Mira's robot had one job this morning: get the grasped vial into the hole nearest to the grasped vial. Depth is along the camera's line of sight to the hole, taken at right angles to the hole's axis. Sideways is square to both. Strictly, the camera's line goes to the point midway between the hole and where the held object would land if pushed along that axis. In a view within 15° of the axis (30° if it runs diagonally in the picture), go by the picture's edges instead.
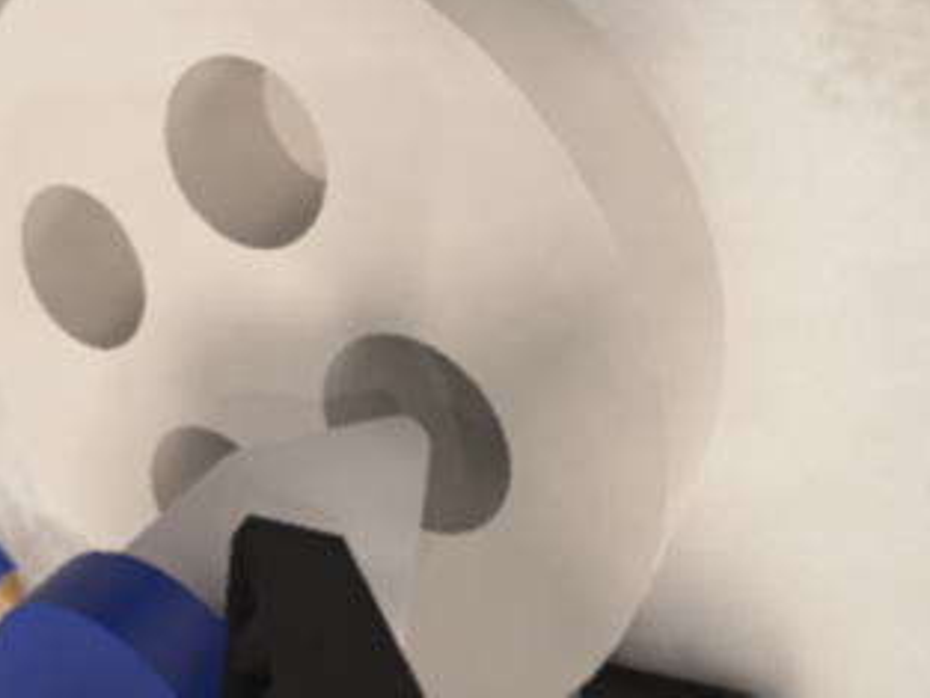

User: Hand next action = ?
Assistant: It's lined up and straight, so push it straight in.
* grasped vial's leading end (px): (407, 439)
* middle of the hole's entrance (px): (411, 434)
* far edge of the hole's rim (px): (362, 489)
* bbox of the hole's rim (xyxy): [322, 333, 511, 533]
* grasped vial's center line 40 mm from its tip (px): (204, 669)
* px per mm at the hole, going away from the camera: 5.7
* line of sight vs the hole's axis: 45°
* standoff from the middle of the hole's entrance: 1.2 mm
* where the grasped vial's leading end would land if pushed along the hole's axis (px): (411, 434)
